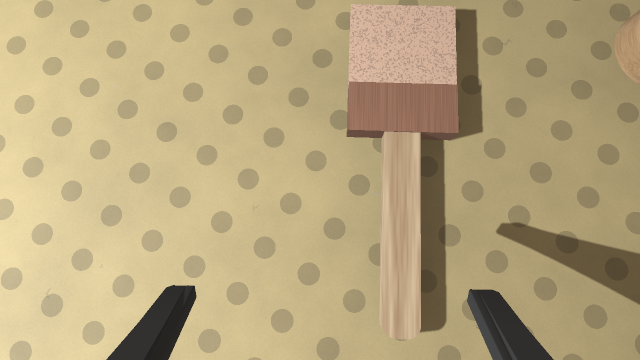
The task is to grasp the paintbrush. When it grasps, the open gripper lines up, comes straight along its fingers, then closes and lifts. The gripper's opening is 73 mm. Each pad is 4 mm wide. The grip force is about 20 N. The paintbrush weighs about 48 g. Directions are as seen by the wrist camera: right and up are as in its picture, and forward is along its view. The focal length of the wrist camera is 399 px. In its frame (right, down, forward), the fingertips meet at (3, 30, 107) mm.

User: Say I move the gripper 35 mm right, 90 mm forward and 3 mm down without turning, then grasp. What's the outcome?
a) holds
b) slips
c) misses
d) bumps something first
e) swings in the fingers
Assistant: a
